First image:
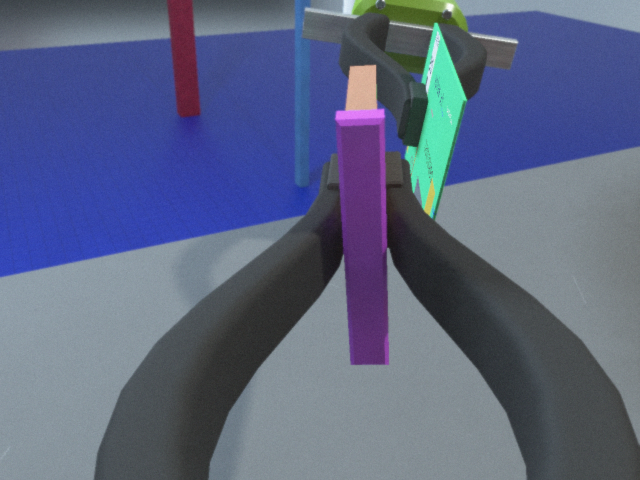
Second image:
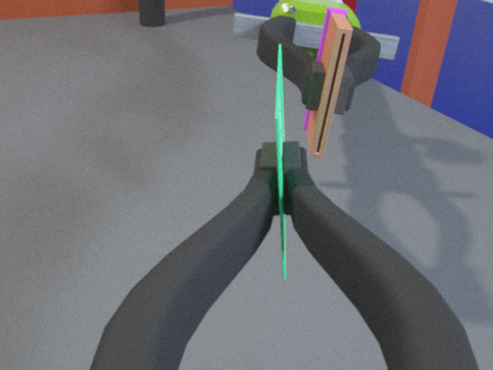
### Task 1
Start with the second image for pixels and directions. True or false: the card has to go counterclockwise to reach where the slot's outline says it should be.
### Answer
False.

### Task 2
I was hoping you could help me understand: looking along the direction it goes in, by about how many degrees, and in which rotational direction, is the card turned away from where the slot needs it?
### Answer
12° counterclockwise

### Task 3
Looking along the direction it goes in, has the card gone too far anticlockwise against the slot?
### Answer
Yes

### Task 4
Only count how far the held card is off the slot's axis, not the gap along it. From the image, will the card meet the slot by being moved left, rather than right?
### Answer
No

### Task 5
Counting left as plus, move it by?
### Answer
-21 mm

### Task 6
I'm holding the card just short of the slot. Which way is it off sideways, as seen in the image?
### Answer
Left.

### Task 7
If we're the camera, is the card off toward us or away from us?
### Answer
away from us

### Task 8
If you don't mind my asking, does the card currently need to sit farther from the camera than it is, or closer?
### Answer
closer

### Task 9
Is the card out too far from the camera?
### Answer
Yes
